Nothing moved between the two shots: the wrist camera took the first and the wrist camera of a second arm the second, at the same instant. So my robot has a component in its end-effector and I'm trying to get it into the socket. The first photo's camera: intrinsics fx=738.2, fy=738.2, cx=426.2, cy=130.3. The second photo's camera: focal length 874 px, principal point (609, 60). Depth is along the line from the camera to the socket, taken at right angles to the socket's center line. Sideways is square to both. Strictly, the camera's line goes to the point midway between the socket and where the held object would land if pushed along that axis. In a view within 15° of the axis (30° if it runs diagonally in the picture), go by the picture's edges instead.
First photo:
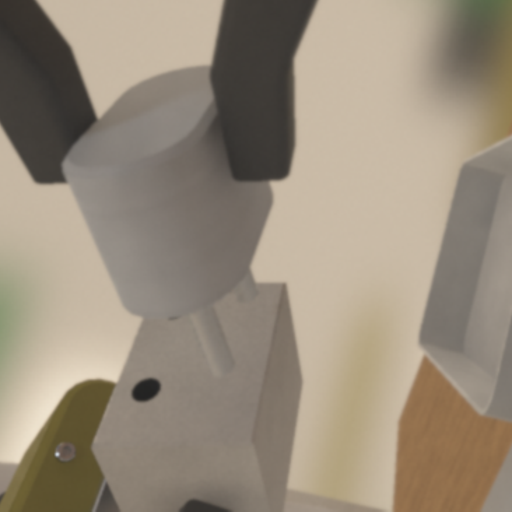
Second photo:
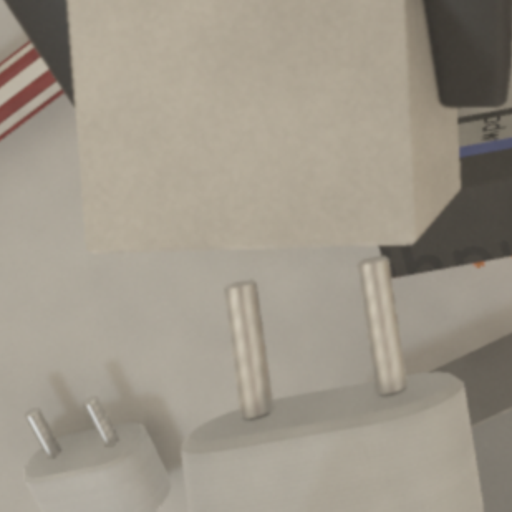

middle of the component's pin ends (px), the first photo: (236, 331)
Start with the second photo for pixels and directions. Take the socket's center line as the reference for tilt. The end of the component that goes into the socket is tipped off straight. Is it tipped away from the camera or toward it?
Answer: away
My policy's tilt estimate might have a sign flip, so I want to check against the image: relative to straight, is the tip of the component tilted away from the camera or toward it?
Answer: The tip is tilted away from the camera.
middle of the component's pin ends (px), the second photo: (305, 270)
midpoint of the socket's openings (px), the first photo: (161, 347)
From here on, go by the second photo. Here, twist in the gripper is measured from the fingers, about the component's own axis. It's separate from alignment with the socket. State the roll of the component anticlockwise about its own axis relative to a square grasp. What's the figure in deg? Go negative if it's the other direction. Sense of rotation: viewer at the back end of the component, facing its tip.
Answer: -0.7
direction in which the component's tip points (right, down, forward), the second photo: [-0.18, -0.98, 0.09]
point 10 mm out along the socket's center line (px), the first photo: (149, 312)
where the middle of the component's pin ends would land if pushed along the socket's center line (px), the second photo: (301, 204)
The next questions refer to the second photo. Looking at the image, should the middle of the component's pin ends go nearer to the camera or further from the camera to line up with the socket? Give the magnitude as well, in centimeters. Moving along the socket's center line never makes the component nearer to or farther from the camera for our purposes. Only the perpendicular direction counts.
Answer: nearer, 1.72 cm
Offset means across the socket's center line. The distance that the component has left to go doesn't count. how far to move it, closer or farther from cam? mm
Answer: closer, 17.2 mm
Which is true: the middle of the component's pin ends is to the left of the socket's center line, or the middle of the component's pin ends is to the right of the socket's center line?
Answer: right
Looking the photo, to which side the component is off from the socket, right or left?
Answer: Right
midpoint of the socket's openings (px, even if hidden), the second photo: (286, 235)
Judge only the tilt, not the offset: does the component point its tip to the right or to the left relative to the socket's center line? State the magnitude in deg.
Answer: left, 4.6°
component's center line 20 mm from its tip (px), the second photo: (326, 415)
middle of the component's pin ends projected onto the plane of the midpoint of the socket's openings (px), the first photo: (244, 364)
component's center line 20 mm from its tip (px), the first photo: (203, 240)
